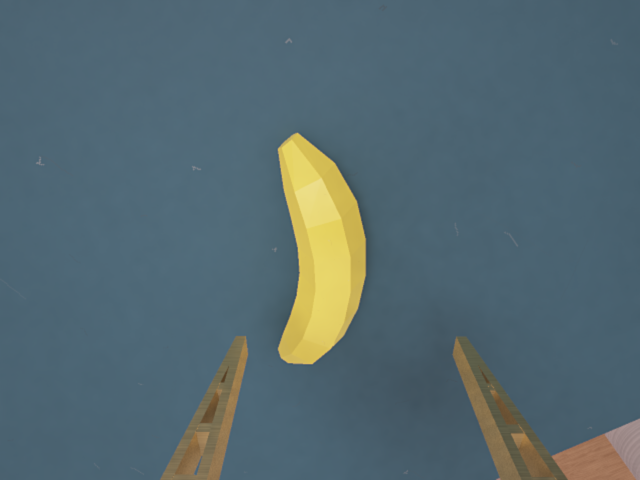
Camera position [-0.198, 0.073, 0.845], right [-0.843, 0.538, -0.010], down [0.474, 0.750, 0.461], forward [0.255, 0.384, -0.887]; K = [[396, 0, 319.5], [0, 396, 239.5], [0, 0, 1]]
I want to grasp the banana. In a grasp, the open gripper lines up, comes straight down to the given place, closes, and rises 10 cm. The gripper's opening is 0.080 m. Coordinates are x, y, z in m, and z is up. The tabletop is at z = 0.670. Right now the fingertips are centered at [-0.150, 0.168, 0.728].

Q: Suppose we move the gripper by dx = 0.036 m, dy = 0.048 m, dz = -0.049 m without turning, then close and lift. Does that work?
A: No

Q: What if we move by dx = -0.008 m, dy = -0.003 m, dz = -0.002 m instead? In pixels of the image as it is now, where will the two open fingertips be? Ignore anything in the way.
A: [258, 328] and [468, 329]

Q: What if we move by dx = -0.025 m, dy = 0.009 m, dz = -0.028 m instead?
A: [315, 290] and [497, 291]

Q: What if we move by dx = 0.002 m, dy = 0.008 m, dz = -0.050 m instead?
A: [270, 289] and [428, 289]
